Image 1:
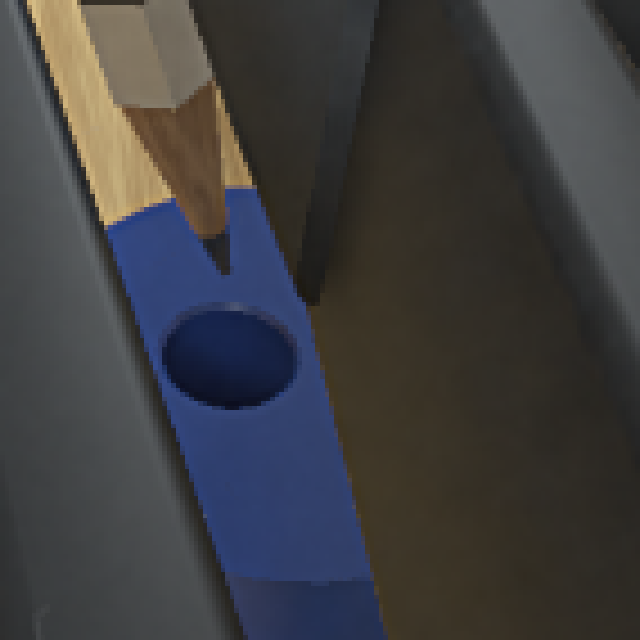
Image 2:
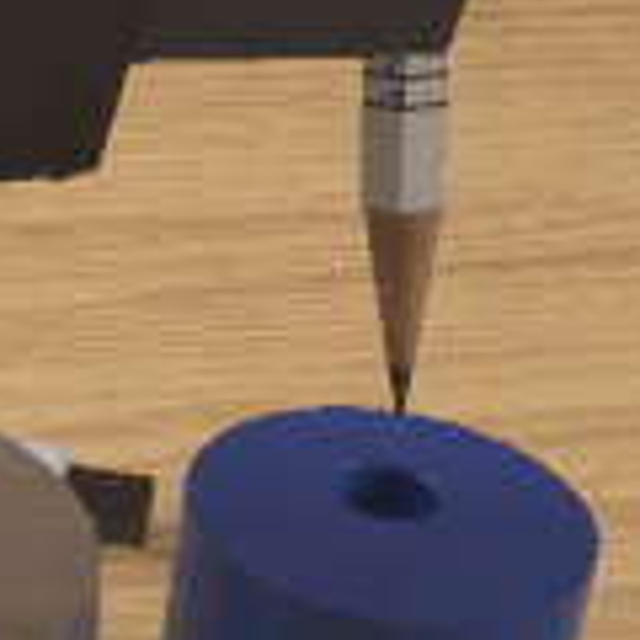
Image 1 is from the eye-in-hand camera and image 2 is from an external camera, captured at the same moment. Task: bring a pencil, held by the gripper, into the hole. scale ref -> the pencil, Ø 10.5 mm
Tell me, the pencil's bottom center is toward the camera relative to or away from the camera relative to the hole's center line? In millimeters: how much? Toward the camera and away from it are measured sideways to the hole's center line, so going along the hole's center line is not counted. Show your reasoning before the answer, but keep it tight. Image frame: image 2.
Image 2: bottom at [399, 413], hole at [387, 490]
Image 1: bottom at [225, 271], hole at [227, 354]
Let g be the gap along the axis, d the offset away from image 2's camera, and s the offset to the right in image 2
s ≈ -0.3 mm
In image 2 it looks 8.6 mm out along the axis: 0.87 g + 0.5 d = 8.6
In image 1 it looks 0.1 mm across the axis (right is positive): -0.95 d + 0.32 s = 0.1
Solving: g = 10.0 mm, d = -0.2 mm
Answer: toward, 0.2 mm
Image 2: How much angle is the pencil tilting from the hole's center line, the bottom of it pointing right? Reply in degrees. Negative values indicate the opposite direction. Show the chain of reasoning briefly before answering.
Bottom at [399, 413]
30 mm back along its center line: [404, 151]
If it were straight, that would be at [444, 170]
The difference has a component of 43.3 px left
At about 9.5 px/mm, that's 43.3 / 9.5 = 4.6 mm
Its back end leans asin(4.6 / 30) = 9° that way, so its bottom points right
Answer: 9
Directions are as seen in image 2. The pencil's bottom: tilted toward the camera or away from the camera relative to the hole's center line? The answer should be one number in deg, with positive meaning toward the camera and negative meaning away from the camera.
8
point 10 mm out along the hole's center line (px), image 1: [223, 269]
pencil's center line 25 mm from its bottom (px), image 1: [157, 64]
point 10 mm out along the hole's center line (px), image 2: [402, 413]
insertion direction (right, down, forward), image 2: [-0.07, 0.86, 0.51]
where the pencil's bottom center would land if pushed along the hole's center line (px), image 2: [385, 491]
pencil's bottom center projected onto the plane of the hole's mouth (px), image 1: [229, 356]
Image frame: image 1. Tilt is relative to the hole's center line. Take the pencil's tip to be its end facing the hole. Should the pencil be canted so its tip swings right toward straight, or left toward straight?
Left
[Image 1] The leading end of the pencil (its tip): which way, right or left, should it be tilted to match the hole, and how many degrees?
Left, 11°
